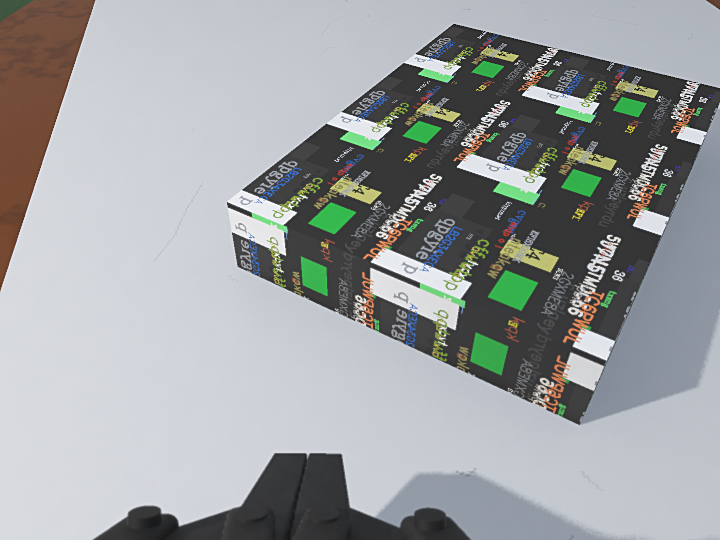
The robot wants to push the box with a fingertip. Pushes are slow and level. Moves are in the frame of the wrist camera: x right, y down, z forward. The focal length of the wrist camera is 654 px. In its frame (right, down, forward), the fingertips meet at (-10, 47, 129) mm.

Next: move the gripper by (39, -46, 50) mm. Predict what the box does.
It slides along with almost no turn.
